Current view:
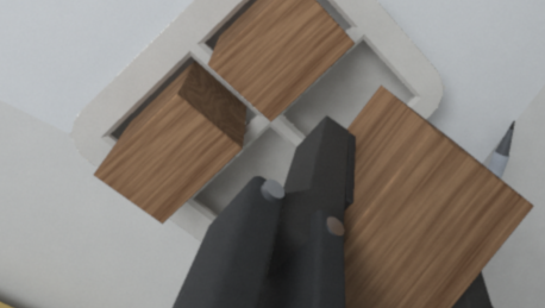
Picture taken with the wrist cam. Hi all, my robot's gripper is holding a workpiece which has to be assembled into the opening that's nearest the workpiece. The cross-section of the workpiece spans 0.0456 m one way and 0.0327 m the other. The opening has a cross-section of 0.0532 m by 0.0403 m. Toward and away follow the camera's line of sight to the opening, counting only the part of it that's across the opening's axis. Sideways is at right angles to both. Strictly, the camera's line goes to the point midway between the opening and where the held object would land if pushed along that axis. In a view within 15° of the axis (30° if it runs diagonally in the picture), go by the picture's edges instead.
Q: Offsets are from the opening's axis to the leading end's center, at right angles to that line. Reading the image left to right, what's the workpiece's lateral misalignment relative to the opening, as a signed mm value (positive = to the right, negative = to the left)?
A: -1.6 mm
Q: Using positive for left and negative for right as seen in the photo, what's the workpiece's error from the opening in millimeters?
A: +1.6 mm
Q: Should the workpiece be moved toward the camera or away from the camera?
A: away from the camera
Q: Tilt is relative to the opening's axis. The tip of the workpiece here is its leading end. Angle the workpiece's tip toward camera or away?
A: toward
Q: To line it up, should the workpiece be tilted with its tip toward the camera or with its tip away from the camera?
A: Tilt it 6.9° with its tip toward the camera.
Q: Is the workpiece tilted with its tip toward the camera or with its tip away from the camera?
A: It's tilted 6.9° with its tip away from the camera.
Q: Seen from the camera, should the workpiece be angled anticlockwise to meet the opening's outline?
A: No
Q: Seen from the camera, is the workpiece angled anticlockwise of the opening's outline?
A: Yes
